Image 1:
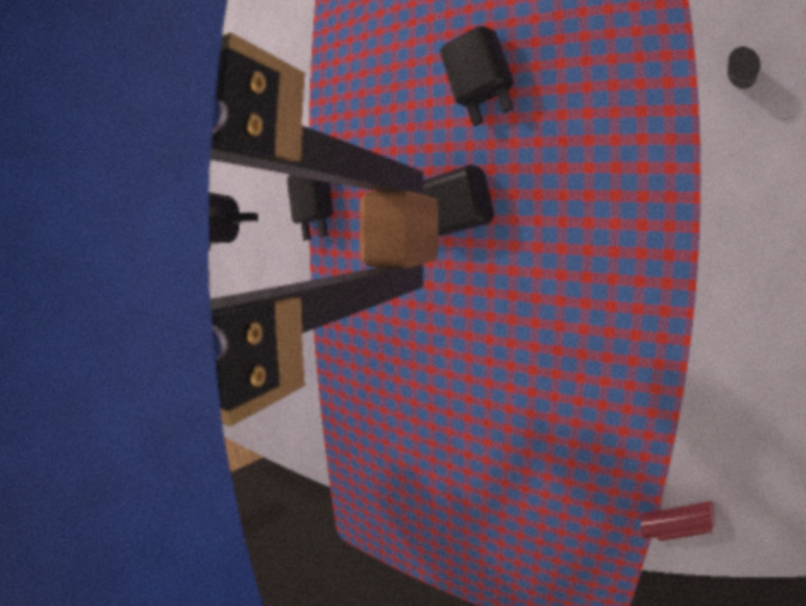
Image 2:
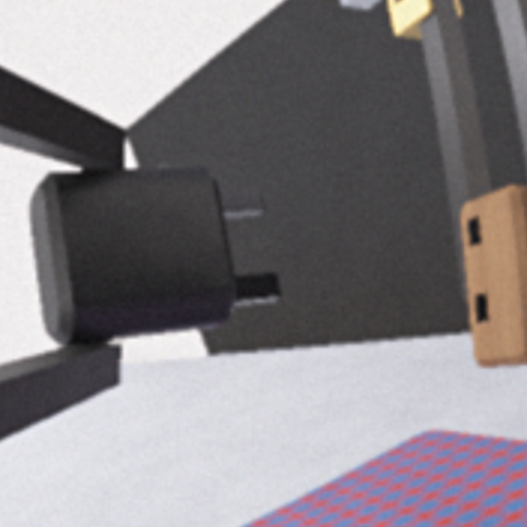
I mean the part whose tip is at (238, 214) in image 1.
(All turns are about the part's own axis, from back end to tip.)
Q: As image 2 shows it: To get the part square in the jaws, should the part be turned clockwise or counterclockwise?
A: Clockwise
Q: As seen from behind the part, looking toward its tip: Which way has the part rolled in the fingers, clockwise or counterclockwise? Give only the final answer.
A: Counterclockwise
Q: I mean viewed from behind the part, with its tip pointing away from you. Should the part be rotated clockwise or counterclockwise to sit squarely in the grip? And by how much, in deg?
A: Clockwise, 15.4°
